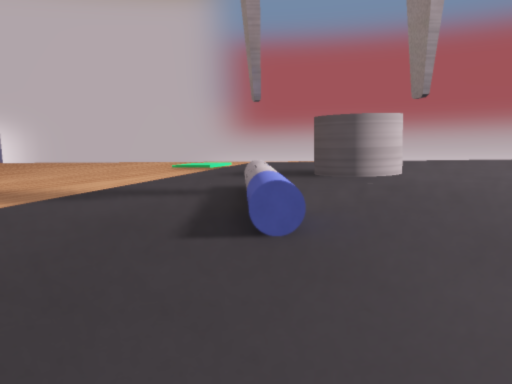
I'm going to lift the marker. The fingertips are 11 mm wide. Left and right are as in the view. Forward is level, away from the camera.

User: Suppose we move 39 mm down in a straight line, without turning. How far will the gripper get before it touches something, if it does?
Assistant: About 31 mm
